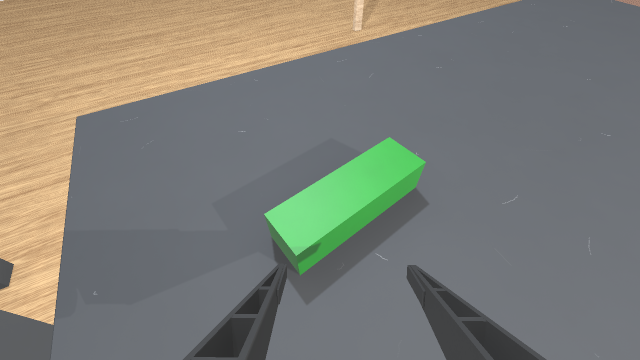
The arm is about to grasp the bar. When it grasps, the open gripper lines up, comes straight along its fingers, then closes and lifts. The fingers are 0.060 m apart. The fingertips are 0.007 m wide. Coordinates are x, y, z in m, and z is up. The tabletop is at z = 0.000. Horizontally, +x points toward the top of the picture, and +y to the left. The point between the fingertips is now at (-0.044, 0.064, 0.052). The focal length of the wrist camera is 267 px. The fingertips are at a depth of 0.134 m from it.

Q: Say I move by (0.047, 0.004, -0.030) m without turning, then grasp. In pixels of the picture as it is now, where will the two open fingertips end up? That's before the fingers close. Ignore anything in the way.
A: (291, 221) and (376, 222)

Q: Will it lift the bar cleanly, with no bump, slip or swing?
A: No

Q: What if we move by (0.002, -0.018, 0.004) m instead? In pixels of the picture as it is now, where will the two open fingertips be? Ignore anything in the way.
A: (323, 262) and (445, 263)

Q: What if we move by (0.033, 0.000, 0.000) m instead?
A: (291, 215) and (395, 215)

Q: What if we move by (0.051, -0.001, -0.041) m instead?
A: (300, 224) and (381, 224)

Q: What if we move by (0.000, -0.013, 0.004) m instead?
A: (312, 267) and (435, 268)

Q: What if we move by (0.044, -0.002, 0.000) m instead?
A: (296, 199) and (395, 199)

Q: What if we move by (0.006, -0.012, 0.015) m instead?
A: (309, 246) and (437, 247)

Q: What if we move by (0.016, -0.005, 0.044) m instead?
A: (290, 193) and (437, 193)
